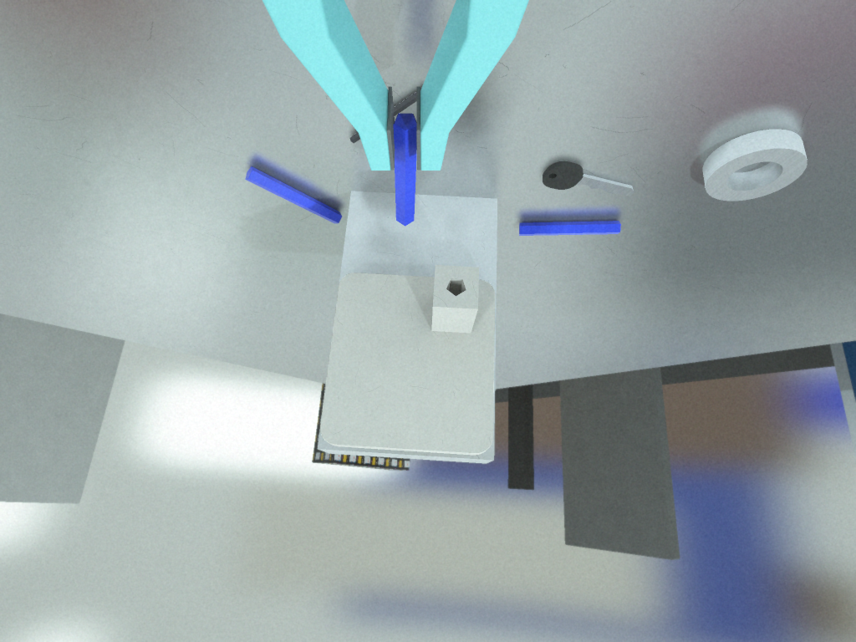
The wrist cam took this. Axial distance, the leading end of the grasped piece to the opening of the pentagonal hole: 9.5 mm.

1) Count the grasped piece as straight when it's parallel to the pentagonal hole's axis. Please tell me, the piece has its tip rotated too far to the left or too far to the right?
Too far to the left.

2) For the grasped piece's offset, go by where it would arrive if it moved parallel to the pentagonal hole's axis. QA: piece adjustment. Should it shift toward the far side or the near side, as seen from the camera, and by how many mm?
Near side, 28 mm
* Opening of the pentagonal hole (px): x=456, y=286
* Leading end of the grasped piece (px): x=405, y=218
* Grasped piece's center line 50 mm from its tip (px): x=405, y=139
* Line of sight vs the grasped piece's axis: 31°
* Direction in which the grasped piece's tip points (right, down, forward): [-0.04, 0.33, 0.94]
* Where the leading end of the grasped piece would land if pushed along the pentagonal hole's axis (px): x=405, y=229
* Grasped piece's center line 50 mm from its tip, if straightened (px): x=399, y=139
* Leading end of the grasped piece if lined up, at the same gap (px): x=457, y=277
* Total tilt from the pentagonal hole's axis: 2°
